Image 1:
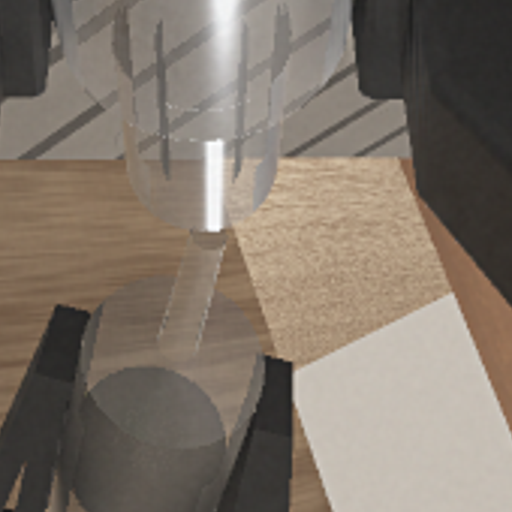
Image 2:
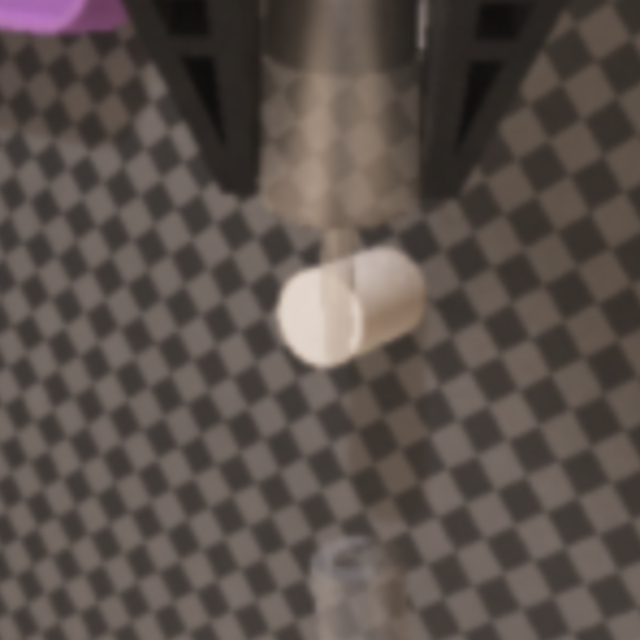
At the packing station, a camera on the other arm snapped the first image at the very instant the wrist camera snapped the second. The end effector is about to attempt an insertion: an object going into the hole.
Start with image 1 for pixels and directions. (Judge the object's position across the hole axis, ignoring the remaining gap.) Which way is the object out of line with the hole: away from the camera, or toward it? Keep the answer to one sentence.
It is out of line away from the camera.

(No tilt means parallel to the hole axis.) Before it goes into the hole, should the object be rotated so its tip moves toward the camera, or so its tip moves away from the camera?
It should be rotated so its tip moves toward the camera.

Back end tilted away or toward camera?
toward

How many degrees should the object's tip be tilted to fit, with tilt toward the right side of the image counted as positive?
-9°

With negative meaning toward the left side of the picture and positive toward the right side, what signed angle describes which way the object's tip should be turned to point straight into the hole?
-9°

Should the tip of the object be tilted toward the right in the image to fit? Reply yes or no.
no
